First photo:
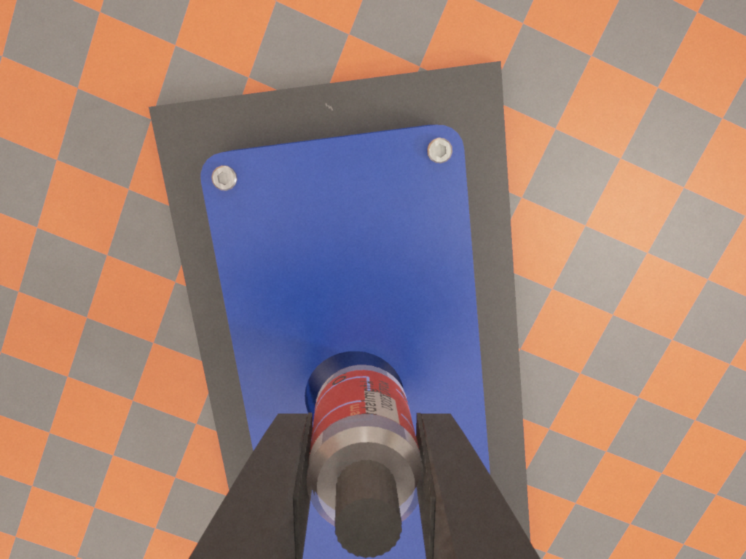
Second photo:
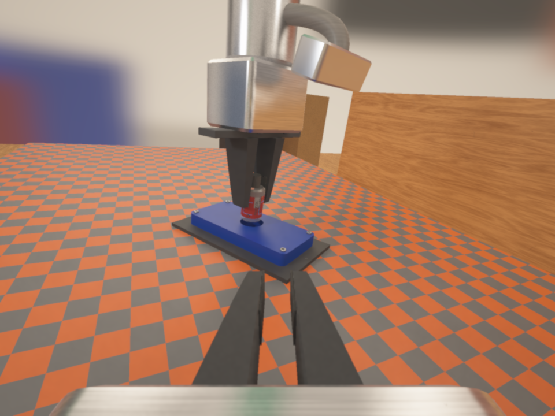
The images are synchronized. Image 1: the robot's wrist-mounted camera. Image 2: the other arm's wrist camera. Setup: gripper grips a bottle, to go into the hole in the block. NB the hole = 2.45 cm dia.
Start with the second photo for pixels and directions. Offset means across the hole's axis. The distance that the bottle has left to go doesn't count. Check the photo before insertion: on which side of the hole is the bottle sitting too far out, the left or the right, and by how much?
The left, 1.2 mm
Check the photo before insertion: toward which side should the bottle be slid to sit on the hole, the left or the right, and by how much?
The right, 1.2 mm
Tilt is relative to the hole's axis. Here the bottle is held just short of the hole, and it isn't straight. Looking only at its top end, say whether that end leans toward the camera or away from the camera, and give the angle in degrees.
Toward the camera, 3°
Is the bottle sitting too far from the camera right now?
No
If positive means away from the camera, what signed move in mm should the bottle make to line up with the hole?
+1.2 mm
